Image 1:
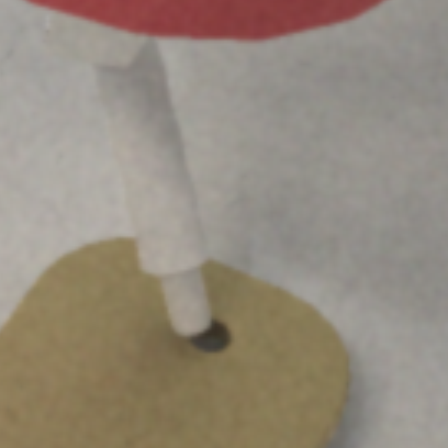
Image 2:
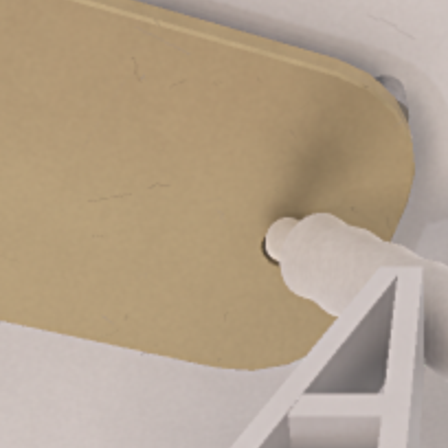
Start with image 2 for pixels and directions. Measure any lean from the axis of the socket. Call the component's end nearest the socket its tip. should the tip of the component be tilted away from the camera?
no

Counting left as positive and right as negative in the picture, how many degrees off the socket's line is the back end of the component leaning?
-24°

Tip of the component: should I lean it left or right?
Right.

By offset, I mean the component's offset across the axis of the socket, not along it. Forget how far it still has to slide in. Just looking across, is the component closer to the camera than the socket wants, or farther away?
closer

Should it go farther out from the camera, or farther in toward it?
Farther out from the camera, 2.2 mm.

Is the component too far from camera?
No
